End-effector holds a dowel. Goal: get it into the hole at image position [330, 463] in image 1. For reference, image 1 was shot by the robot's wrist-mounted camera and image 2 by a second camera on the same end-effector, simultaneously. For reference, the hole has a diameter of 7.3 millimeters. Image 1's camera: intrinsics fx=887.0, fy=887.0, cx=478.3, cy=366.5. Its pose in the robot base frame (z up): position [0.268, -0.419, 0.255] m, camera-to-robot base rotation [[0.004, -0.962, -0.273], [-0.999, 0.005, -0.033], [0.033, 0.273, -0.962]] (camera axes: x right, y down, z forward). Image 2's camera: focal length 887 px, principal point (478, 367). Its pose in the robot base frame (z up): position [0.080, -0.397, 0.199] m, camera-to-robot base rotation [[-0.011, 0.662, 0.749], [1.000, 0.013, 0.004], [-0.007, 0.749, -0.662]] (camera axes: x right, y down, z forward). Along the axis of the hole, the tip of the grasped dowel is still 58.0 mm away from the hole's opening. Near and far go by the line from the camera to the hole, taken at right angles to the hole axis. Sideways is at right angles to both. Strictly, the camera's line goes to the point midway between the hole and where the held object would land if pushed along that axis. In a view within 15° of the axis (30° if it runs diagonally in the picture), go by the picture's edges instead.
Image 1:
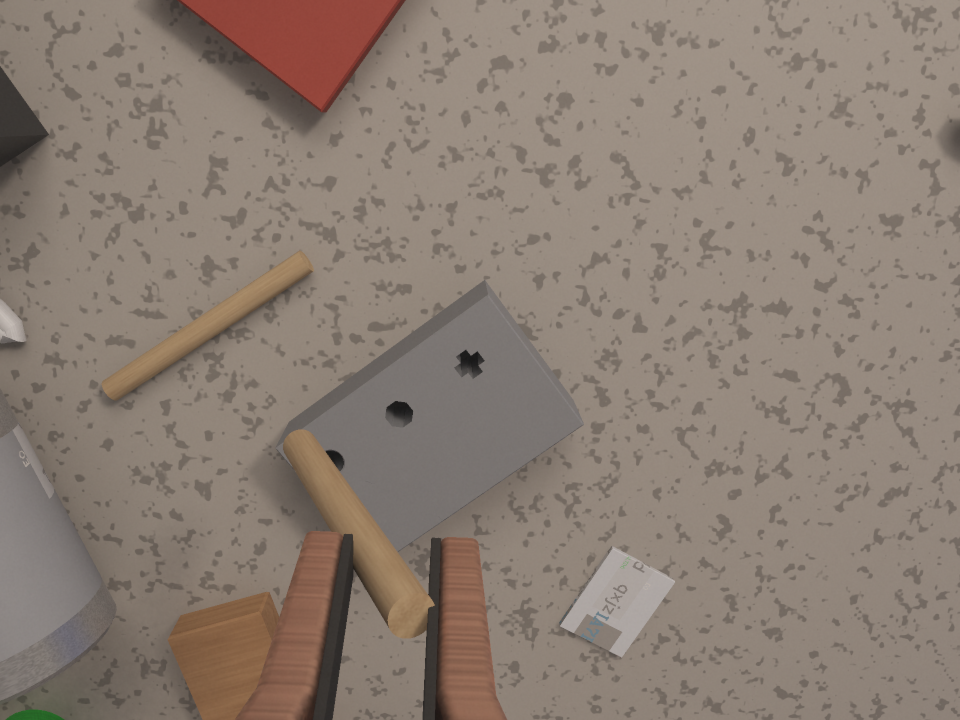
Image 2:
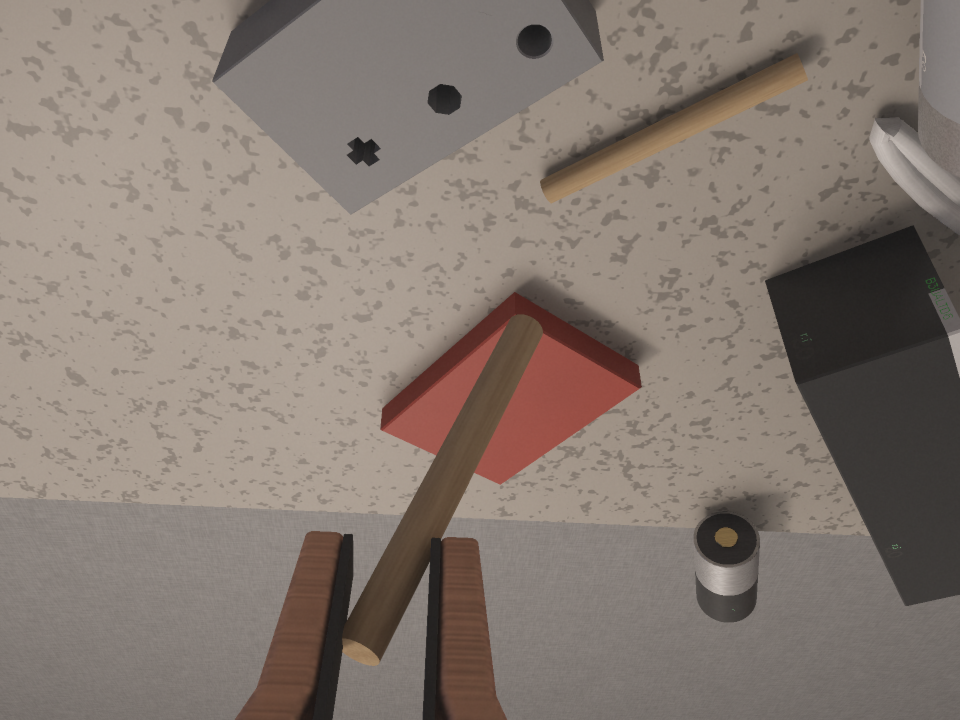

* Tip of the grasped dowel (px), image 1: (299, 445)
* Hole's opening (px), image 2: (534, 41)
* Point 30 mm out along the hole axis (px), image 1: (315, 508)
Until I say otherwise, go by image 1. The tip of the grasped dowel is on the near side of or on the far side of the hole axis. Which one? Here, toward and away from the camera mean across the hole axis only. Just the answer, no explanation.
Near side
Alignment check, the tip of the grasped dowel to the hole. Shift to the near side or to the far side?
Far side
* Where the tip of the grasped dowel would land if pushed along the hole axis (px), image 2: (518, 150)
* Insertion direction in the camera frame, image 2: [0.01, -0.75, 0.66]
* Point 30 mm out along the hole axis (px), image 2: (540, 121)
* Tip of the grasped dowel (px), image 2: (525, 328)
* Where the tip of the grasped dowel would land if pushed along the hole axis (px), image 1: (334, 368)
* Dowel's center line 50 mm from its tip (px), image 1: (369, 551)
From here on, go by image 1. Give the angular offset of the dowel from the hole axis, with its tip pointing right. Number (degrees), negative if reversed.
-20
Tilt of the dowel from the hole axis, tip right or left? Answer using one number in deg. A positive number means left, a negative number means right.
+20
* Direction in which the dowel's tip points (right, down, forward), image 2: [0.38, -0.69, 0.62]
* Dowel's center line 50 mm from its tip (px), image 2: (416, 538)
